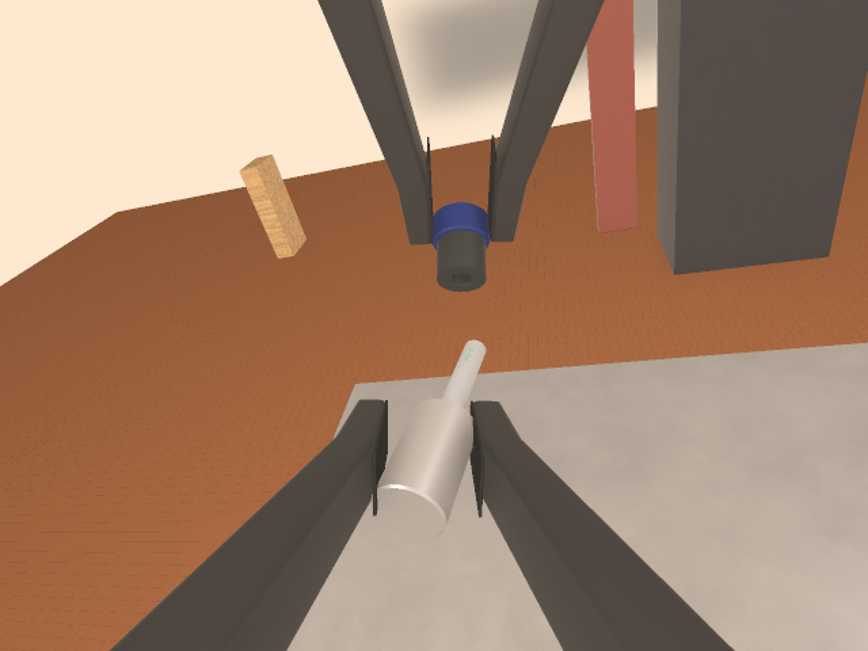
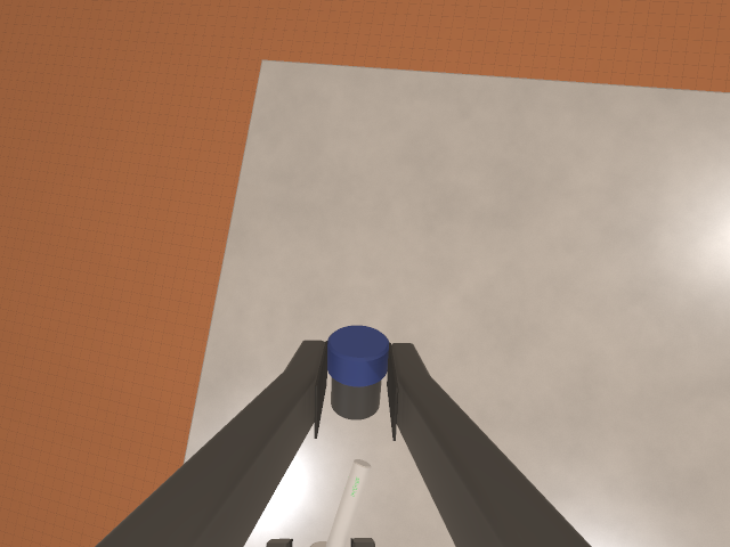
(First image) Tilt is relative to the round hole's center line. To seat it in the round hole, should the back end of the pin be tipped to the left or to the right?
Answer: right

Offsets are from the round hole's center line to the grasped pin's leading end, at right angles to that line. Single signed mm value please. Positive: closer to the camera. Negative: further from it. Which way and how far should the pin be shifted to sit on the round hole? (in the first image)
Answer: -2

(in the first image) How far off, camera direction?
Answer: 2 mm too close to the camera.

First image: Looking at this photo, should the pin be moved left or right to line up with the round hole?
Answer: It should be moved left.

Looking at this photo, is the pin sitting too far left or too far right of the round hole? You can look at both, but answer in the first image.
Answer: It's sitting too far right.

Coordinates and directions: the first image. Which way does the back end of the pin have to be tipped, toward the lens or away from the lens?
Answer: Away from the lens

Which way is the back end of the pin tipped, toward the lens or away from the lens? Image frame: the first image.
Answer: Toward the lens

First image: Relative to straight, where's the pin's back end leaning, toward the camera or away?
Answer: It's leaning toward the camera.
